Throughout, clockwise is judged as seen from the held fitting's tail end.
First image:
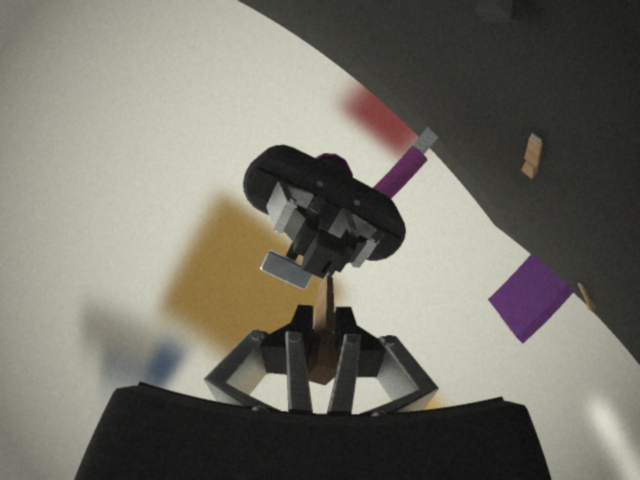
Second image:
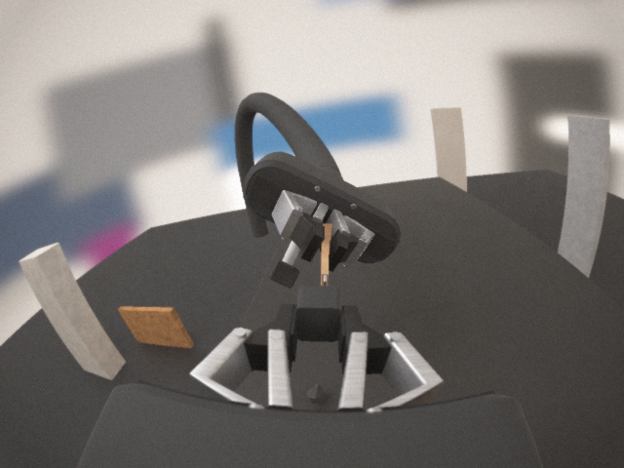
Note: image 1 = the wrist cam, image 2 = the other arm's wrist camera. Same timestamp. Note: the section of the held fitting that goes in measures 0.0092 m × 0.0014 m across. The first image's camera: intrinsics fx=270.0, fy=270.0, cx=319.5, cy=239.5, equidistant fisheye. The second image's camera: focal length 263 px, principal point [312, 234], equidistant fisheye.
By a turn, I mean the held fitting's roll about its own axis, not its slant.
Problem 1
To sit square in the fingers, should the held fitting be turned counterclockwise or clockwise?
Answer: counterclockwise
